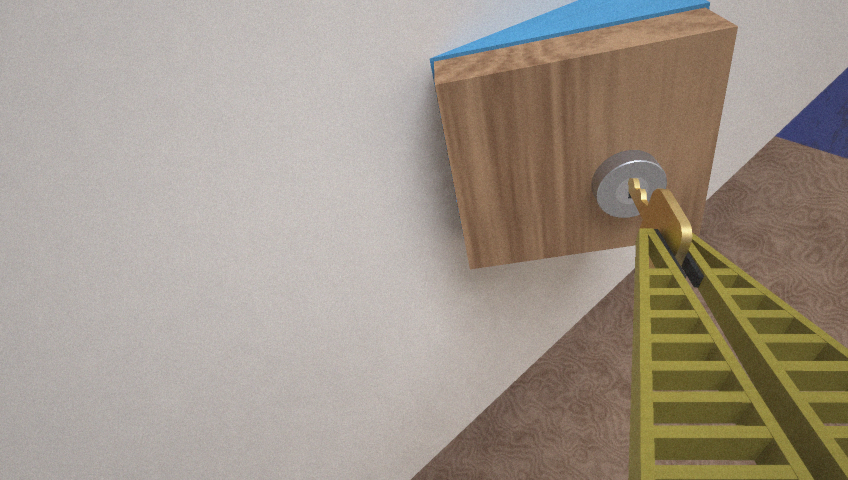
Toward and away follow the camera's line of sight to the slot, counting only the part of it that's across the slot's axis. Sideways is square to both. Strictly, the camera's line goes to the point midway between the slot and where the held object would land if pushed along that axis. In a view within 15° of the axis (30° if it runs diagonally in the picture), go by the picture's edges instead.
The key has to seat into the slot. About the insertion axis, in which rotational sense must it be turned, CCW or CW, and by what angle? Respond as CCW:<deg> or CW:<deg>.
CCW:11.2
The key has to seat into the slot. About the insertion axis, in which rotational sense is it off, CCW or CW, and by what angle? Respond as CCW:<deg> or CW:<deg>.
CW:11.2
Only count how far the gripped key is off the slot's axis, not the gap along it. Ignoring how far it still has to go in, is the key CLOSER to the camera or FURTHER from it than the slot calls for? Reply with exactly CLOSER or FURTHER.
CLOSER
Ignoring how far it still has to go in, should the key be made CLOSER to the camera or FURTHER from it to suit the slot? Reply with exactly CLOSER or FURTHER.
FURTHER
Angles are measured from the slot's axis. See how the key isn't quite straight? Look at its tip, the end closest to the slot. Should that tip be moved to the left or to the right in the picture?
Left
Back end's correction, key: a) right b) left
a
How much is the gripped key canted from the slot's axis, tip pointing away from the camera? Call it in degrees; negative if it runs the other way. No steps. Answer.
-0.5
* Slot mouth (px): (631,190)
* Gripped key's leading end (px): (631,180)
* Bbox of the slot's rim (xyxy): [628, 182, 635, 198]
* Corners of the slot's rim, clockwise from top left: (629,183), (635,182), (634,197), (628,198)
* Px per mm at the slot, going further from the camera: 2.0
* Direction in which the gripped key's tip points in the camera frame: [0.03, -0.65, 0.76]
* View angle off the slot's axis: 39.0°
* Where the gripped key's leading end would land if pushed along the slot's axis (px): (624,169)
